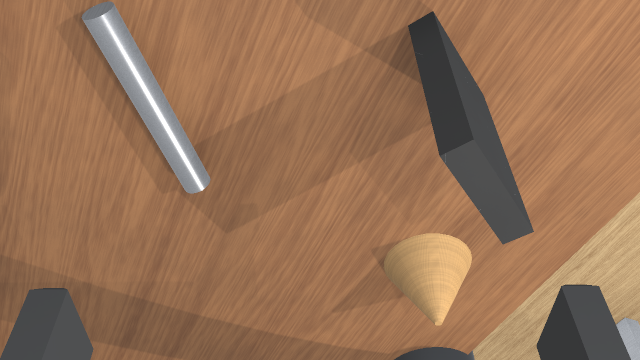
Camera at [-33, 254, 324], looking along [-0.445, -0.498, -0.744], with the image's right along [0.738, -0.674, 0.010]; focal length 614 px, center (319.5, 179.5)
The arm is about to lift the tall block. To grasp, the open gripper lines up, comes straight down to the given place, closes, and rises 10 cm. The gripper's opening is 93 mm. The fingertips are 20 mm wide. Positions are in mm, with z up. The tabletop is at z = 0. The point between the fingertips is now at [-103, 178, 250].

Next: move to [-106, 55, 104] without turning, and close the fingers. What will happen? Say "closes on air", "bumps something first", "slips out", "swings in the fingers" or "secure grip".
secure grip

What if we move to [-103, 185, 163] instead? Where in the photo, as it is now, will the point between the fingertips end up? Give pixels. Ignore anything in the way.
[299, 63]
